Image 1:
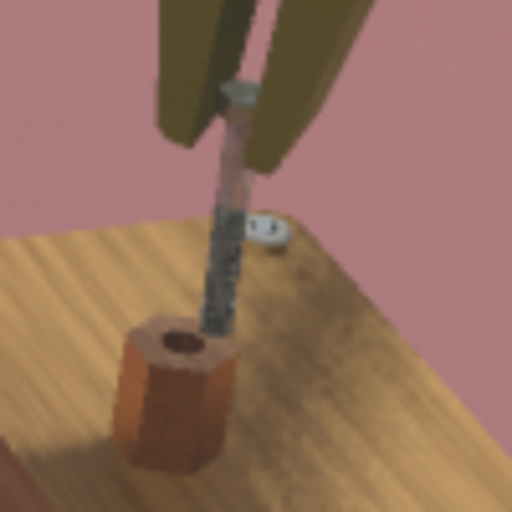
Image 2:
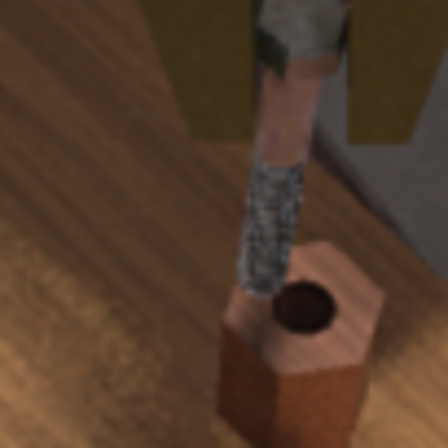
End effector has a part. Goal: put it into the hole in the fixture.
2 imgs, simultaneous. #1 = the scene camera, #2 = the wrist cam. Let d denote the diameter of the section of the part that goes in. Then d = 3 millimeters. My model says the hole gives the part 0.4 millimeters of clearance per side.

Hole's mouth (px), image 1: (182, 342)
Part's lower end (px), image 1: (215, 330)
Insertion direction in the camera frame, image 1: [-0.18, 0.92, 0.36]
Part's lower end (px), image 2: (261, 277)
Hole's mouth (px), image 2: (304, 307)
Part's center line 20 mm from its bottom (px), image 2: (297, 51)
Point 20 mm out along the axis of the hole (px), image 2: (332, 89)
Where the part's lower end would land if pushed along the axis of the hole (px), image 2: (259, 299)
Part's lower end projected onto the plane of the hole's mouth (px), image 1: (211, 353)
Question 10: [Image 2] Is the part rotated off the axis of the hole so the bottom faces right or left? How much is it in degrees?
Left, 2 deg
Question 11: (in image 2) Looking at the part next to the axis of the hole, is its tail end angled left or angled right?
Right
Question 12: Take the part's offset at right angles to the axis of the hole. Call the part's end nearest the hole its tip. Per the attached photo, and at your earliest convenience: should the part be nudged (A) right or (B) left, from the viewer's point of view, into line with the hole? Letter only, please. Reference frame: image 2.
A
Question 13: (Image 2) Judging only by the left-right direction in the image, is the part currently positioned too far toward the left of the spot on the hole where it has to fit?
Yes
